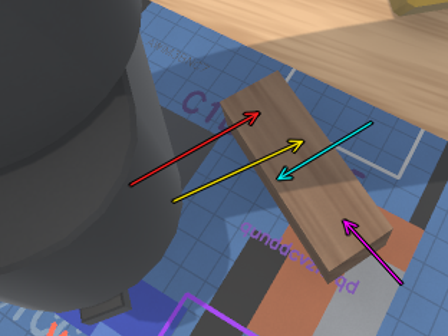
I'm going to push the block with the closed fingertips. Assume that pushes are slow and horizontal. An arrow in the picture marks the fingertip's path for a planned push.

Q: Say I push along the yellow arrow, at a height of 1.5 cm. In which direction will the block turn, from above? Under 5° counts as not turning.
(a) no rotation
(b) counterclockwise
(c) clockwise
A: c
